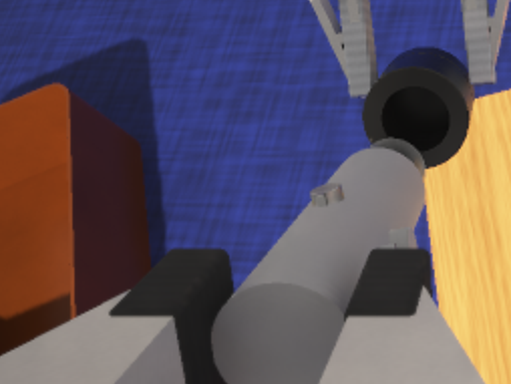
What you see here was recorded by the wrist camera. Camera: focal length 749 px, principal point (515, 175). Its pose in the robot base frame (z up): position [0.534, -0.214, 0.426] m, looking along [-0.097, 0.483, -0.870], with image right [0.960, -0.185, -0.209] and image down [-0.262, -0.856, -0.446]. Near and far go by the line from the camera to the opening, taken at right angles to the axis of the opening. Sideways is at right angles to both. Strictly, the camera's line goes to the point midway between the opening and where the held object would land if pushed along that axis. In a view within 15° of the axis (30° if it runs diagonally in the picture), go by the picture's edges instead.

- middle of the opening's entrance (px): (415, 119)
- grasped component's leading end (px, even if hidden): (393, 169)
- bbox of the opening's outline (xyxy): [381, 86, 449, 152]
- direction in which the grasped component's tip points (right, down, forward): [0.02, -0.30, 0.95]
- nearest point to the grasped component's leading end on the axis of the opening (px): (408, 135)
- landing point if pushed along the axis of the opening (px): (401, 151)
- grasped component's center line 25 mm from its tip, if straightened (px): (374, 211)

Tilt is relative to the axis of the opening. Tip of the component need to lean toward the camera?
Yes

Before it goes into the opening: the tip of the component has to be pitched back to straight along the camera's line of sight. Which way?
Toward the lens

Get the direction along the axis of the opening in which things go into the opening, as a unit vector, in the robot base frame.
[0.00, 0.75, -0.66]

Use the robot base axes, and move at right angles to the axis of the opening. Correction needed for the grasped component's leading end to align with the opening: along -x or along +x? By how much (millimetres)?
6.1 mm +x

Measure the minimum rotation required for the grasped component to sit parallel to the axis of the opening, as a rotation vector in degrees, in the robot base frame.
[3, 0, 0]

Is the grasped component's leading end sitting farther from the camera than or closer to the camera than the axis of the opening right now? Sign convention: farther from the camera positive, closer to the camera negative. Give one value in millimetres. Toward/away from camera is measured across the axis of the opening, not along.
9.1

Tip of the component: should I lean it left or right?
Left.

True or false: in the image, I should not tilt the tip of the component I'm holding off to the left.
False
